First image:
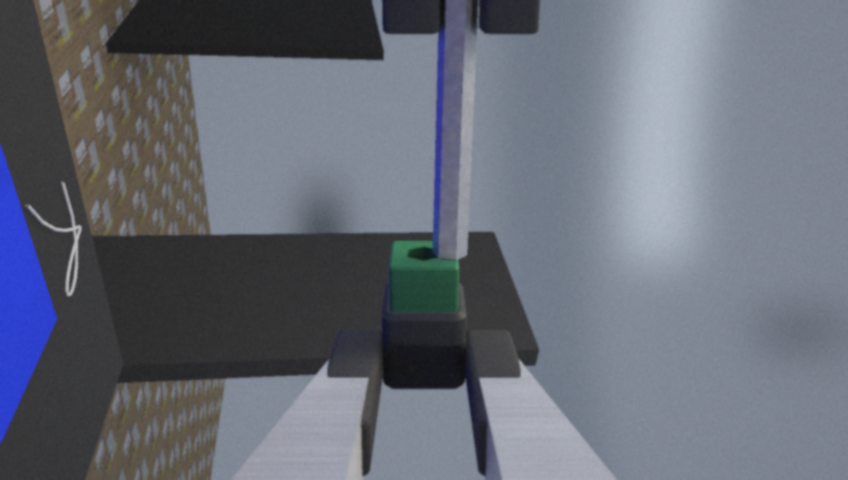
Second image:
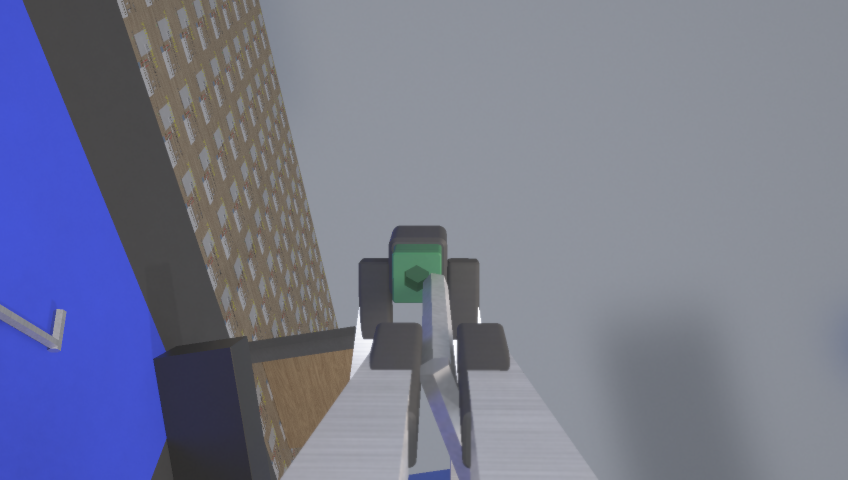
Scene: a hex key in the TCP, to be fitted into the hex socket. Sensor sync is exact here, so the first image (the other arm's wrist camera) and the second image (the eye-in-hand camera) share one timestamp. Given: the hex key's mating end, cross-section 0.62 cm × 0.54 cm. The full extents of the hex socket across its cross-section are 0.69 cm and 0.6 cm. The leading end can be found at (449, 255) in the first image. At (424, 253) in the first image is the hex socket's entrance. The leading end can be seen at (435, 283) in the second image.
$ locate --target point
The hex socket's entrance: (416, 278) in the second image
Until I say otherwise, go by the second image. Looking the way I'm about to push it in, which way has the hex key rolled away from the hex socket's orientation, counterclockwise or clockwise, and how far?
Counterclockwise, 20°.
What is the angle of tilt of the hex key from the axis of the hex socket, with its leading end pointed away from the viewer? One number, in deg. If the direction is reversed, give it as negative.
0
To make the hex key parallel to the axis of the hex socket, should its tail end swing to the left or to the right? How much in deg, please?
1° left
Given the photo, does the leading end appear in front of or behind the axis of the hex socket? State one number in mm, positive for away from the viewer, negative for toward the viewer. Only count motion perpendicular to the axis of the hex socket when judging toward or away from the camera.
+1.0
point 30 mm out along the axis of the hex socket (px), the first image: (424, 83)
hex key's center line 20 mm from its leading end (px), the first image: (453, 144)
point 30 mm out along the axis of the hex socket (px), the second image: (411, 323)
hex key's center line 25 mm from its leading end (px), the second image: (436, 320)
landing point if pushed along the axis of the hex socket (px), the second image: (435, 283)
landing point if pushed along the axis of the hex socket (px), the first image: (449, 256)
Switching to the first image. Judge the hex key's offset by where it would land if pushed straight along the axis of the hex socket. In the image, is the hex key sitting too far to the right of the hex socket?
Yes
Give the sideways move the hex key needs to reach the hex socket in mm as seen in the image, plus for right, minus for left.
-4.6 mm
